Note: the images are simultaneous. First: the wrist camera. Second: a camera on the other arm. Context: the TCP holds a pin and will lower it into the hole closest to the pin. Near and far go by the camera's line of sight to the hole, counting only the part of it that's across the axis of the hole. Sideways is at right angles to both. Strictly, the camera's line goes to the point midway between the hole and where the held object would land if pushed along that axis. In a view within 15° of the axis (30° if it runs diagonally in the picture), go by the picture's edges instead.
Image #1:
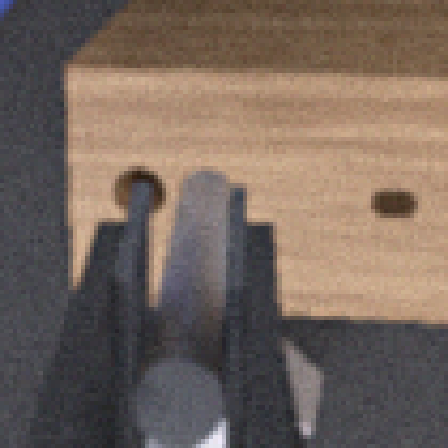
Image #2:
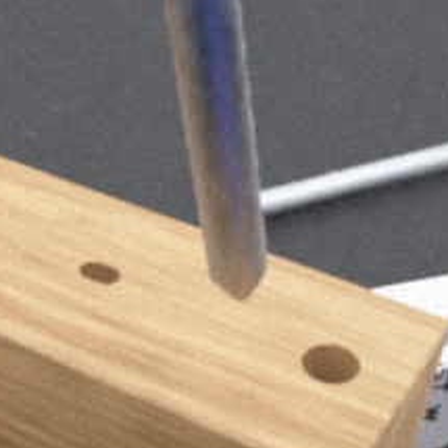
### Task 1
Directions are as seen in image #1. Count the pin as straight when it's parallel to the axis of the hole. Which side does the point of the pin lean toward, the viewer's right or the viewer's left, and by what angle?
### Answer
The viewer's left, 3°
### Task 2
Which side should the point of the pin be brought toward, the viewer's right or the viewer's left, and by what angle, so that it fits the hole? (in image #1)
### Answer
The viewer's right, 3°
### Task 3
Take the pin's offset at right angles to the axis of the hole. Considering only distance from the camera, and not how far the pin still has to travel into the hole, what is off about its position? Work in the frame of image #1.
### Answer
It is too close to the camera
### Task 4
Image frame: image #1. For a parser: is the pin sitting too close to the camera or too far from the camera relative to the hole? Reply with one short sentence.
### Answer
It is too close to the camera.
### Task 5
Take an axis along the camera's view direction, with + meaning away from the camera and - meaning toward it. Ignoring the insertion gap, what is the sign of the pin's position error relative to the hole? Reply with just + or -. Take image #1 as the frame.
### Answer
-
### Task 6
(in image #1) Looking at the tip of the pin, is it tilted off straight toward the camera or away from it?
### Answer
Away
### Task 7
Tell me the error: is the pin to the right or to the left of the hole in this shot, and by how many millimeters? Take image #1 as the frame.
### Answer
To the right, 6.7 millimeters
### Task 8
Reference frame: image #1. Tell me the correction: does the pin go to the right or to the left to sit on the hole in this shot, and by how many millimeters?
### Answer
To the left, 6.7 millimeters
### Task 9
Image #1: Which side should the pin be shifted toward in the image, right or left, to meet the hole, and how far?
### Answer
Left, 6.7 mm
